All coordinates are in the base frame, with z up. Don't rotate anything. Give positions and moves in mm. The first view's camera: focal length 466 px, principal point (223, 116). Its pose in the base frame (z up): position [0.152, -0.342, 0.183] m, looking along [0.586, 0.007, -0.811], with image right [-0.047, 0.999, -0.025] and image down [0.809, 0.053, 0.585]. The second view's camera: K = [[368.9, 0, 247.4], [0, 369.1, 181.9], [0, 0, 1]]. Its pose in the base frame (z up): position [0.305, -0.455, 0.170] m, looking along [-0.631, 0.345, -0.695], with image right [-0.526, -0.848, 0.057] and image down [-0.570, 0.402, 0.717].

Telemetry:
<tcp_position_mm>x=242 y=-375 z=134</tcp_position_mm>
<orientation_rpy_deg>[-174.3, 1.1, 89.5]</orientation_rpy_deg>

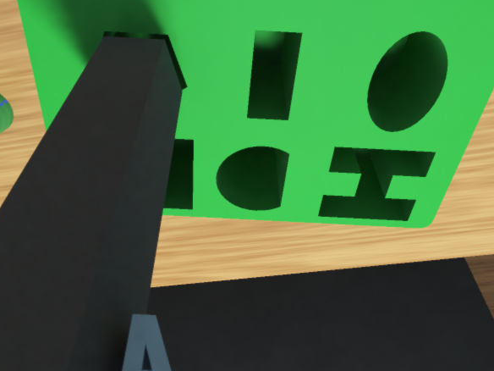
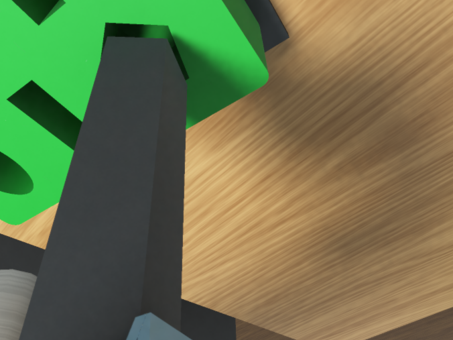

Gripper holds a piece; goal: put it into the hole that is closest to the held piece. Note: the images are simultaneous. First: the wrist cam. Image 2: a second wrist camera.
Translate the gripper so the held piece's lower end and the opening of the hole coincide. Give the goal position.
x=243 y=-375 z=129
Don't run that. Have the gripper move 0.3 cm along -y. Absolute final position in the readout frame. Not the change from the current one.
x=242 y=-378 z=134
